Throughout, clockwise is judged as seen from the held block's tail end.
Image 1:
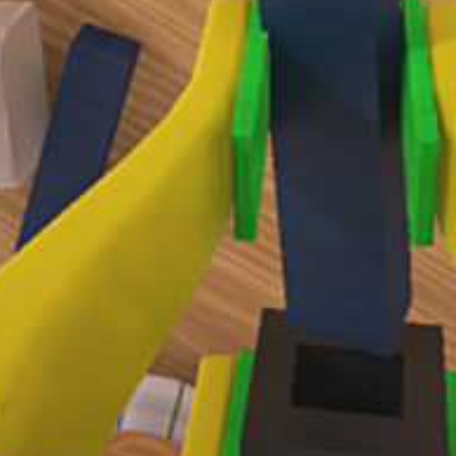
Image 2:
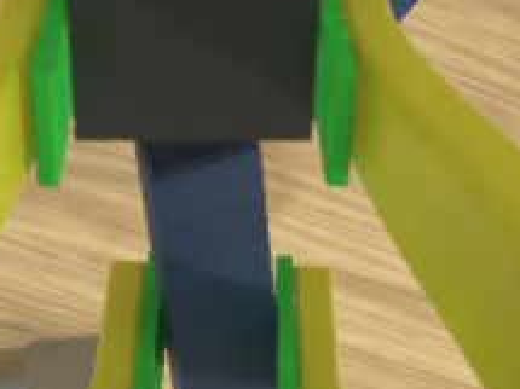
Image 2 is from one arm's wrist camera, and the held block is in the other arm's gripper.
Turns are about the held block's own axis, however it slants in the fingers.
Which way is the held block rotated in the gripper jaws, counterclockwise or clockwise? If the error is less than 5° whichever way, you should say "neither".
clockwise
